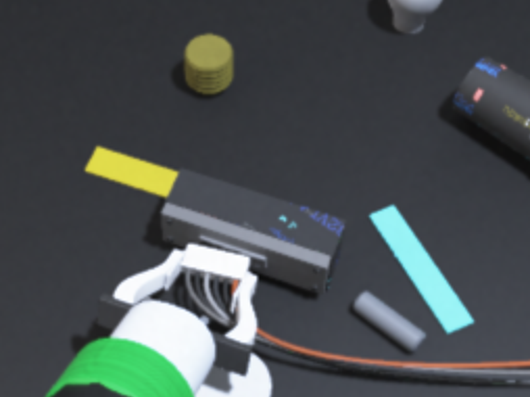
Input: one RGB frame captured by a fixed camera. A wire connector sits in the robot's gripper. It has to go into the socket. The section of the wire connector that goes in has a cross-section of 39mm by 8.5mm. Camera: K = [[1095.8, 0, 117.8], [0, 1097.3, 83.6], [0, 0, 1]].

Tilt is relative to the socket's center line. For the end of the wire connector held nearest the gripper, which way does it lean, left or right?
right
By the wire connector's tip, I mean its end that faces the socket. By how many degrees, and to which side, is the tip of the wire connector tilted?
6° to the left
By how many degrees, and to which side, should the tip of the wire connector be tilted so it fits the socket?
6° to the right
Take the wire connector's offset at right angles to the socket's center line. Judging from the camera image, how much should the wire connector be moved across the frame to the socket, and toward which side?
7 mm toward the right
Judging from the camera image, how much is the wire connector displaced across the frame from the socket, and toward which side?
7 mm toward the left
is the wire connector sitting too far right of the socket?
no
